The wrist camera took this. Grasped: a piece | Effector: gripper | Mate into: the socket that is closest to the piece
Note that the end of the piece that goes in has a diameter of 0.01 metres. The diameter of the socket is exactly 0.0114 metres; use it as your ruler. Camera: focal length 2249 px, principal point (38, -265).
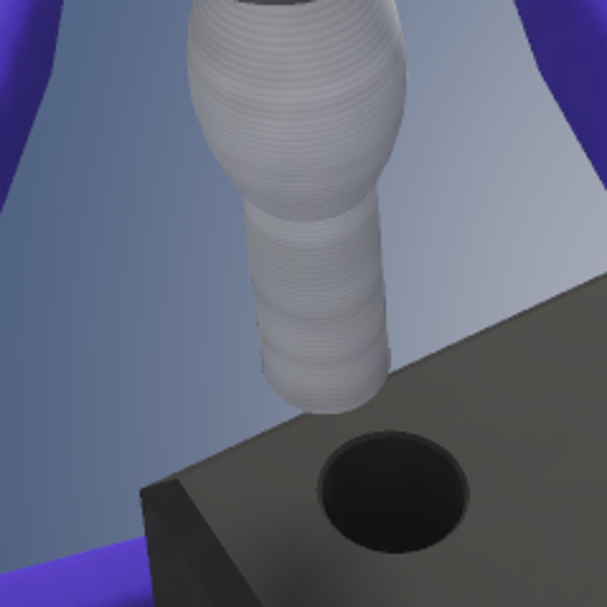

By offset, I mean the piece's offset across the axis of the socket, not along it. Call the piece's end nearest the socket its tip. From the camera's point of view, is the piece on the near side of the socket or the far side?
The far side.
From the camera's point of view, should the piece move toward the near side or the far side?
Toward the near side.
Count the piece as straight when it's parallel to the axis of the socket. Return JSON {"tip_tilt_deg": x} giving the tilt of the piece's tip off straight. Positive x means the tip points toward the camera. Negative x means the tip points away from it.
{"tip_tilt_deg": -3}
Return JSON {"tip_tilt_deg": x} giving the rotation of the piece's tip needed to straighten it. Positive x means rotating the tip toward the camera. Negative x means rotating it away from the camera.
{"tip_tilt_deg": 3}
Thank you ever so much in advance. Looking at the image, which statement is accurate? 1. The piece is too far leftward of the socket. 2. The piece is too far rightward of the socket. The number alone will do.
1
